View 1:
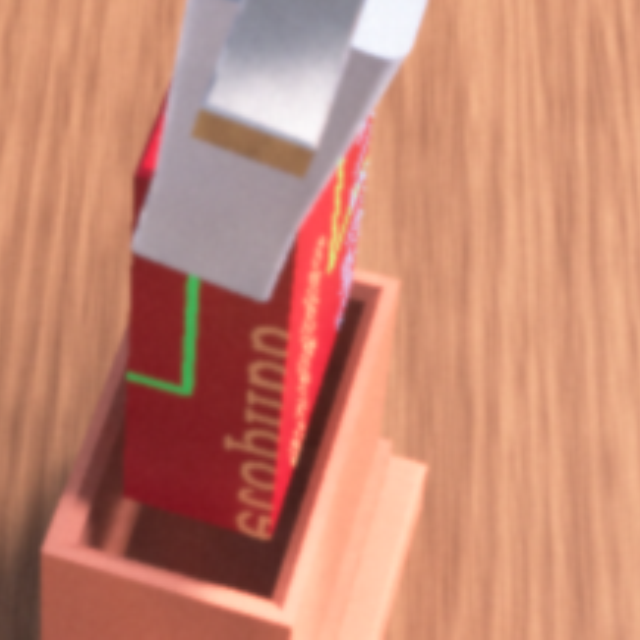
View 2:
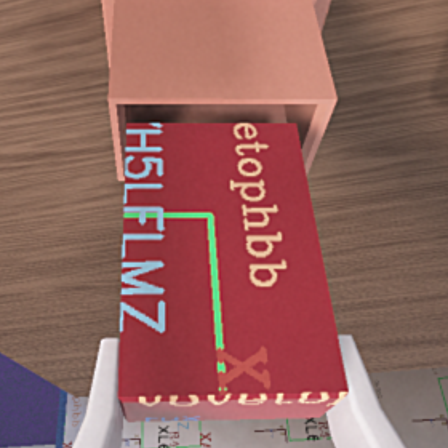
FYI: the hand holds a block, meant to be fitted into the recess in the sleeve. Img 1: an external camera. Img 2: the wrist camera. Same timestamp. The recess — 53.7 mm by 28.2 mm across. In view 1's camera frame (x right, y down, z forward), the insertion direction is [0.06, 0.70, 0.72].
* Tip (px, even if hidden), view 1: [240, 390]
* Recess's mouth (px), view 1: [226, 411]
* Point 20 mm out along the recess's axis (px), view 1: [231, 330]
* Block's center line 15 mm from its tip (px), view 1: [245, 329]
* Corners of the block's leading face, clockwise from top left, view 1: [218, 254], [344, 288], [264, 537], [130, 497]
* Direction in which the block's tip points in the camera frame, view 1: [0.06, 0.69, 0.72]
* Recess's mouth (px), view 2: [217, 143]
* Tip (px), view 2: [208, 146]
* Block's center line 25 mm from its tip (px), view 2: [214, 218]
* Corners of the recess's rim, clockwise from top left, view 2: [123, 109], [319, 109], [296, 172], [129, 173]
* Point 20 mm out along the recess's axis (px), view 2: [222, 198]
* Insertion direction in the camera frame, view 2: [-0.03, -0.86, 0.51]
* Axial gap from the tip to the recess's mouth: 2.1 mm
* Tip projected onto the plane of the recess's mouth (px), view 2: [208, 140]
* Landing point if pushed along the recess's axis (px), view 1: [239, 398]
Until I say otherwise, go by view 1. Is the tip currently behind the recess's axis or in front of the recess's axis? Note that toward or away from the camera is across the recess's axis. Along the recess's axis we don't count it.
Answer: Behind
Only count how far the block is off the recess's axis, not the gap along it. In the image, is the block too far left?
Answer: No
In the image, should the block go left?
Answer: Yes
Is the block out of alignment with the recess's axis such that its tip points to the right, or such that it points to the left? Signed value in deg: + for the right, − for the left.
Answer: 0
